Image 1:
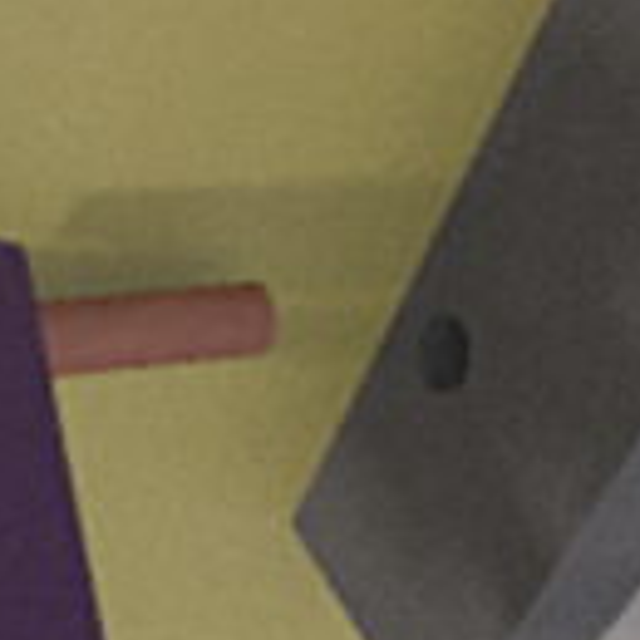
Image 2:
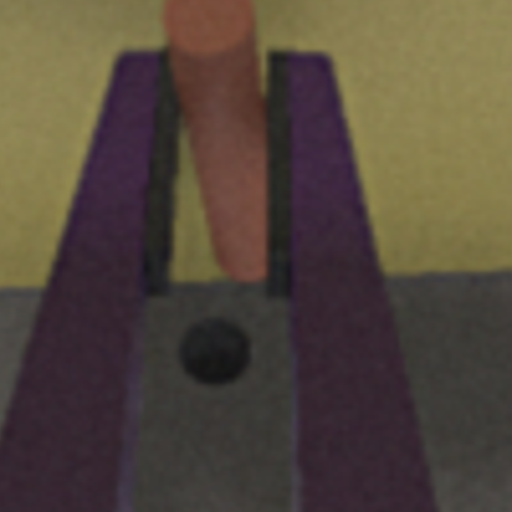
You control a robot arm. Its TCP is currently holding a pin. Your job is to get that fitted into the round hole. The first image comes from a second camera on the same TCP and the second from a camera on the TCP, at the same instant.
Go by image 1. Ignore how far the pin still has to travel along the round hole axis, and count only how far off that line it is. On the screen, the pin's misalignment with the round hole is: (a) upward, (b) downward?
(a) upward
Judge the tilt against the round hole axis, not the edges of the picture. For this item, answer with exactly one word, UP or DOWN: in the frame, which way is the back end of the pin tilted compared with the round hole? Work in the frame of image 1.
DOWN
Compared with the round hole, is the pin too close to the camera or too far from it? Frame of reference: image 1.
Too close
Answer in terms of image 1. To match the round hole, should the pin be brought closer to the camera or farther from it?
Farther
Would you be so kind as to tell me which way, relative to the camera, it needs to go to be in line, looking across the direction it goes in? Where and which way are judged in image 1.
Away from the camera
